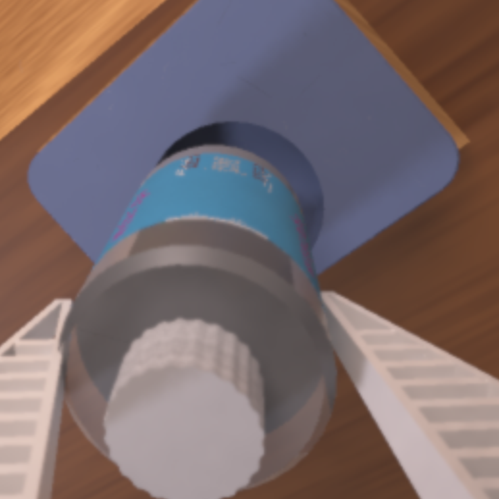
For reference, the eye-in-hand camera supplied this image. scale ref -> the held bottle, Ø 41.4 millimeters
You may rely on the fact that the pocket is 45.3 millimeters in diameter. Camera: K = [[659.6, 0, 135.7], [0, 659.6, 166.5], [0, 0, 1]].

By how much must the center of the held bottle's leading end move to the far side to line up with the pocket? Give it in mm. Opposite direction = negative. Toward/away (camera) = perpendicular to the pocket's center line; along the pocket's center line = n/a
-1

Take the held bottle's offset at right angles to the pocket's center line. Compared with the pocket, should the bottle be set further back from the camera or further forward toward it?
Further forward

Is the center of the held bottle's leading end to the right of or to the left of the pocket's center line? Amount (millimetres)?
3 mm left

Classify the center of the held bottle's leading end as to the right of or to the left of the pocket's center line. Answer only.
Left

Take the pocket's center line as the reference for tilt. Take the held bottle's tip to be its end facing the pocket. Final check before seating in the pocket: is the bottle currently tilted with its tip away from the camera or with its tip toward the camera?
It is tilted with its tip 2° away from the camera.

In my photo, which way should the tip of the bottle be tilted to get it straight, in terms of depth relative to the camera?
Toward the camera

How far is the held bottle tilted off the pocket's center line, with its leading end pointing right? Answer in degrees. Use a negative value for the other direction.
-4

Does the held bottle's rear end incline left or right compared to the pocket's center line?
Right
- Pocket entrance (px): (233,207)
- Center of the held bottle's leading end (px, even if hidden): (215,226)
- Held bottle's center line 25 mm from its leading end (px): (209,268)
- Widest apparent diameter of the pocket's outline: 177 px
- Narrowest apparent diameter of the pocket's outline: 163 px
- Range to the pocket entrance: 17.3 cm
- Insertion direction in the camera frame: [0.24, -0.28, 0.93]
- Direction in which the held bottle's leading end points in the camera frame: [0.17, -0.26, 0.95]
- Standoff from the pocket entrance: 13 mm
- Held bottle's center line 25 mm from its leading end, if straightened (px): (199,270)
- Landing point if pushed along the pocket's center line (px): (222,208)
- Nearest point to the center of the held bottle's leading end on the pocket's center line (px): (227,225)
